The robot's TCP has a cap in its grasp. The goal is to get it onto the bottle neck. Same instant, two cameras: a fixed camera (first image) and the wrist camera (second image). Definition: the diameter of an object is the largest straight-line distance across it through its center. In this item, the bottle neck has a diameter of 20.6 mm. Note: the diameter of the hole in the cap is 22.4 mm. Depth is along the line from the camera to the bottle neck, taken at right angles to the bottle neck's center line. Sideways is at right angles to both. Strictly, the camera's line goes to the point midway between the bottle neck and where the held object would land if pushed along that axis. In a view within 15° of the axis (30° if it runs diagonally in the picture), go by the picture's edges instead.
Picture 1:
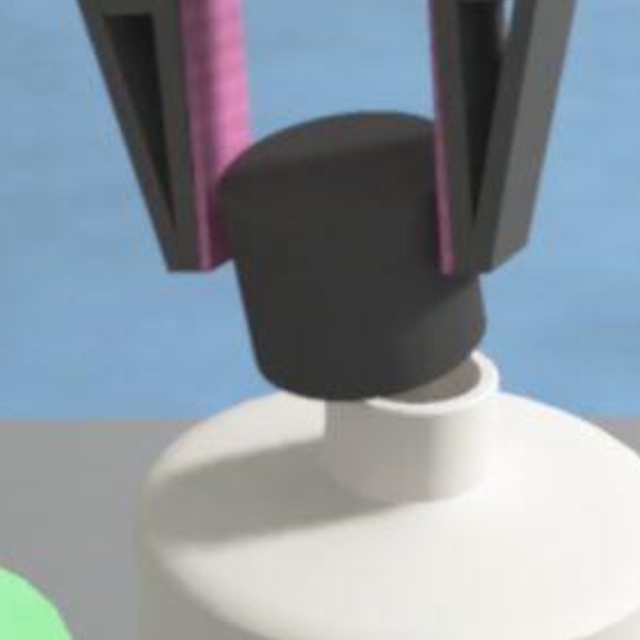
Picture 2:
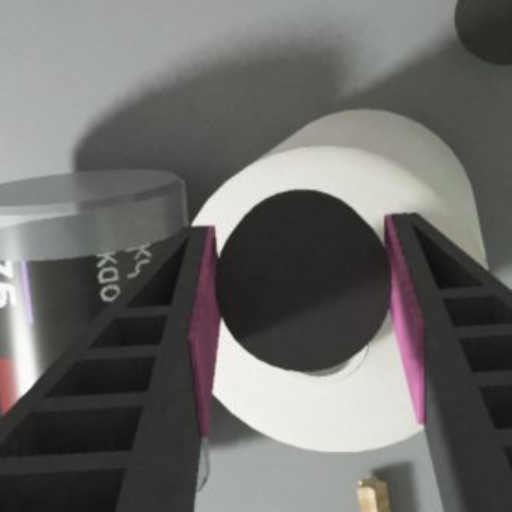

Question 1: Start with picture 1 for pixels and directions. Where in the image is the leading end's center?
(370, 339)
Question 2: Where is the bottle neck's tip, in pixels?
(411, 371)
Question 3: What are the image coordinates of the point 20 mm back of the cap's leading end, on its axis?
(340, 183)
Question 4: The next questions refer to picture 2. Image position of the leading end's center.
(302, 265)
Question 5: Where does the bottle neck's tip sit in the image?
(316, 335)
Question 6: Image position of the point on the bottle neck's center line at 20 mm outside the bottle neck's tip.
(300, 374)
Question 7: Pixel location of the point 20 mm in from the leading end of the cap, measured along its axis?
(303, 282)
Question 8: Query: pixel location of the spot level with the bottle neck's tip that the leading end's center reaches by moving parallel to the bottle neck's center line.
(312, 248)
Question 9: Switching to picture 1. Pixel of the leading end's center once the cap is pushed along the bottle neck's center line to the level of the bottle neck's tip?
(366, 435)
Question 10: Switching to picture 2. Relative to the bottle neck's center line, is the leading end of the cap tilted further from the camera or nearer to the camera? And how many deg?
further, 10.8°
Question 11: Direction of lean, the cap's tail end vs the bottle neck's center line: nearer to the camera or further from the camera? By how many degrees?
nearer, 10.8°
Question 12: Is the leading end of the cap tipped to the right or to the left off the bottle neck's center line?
left
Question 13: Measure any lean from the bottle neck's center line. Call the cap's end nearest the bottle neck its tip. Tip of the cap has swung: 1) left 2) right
1
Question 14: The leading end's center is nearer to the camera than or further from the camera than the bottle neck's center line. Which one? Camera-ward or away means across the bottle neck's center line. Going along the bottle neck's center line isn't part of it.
nearer
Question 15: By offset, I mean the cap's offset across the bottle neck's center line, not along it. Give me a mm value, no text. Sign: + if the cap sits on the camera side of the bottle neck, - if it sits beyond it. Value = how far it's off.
15
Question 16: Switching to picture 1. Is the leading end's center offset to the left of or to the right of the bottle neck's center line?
left
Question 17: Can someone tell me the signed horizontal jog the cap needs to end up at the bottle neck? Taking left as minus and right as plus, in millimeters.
+5 mm
